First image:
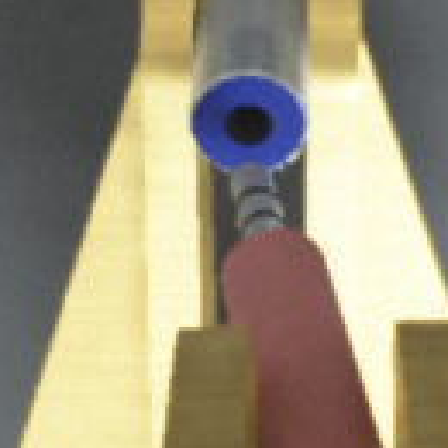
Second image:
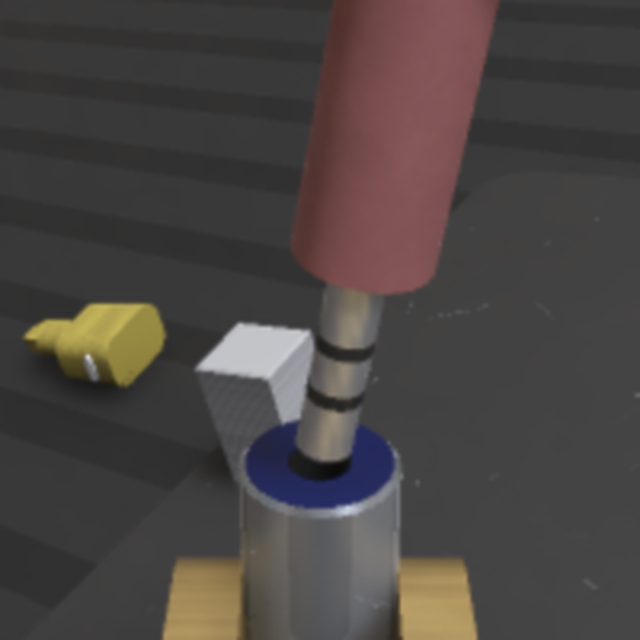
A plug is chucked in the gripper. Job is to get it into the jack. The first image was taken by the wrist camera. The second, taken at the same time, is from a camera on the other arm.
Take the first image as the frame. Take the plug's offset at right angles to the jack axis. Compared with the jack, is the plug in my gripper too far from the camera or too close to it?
It's too far from the camera.
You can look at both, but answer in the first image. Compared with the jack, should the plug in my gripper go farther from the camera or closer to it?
It should go closer to the camera.
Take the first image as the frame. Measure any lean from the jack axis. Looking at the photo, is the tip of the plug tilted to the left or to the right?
To the left.
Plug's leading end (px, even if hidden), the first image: (249, 175)
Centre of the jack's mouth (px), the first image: (248, 125)
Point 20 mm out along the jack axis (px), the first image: (241, 264)
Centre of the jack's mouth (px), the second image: (320, 461)
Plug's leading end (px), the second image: (322, 450)
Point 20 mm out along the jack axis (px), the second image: (320, 184)
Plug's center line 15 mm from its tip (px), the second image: (366, 240)
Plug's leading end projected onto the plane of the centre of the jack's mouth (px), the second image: (322, 491)
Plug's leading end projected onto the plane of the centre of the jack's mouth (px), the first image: (250, 155)
